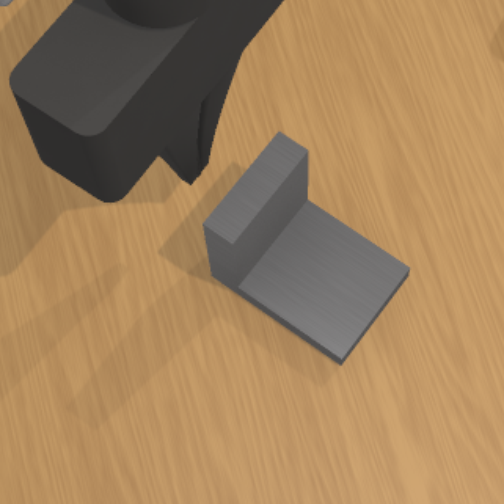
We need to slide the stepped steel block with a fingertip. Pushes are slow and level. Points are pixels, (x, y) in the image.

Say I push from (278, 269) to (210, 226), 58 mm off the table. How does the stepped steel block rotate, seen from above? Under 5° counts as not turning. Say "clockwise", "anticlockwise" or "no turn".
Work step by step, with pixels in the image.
In the image, it goes mostly left.
The center of mass is at (283, 241). Projected to the push's height, it's at (283, 210).
The push's line passes below the center of mass.
Pushing left, below the center of mass, turns it clockwise.
Answer: clockwise
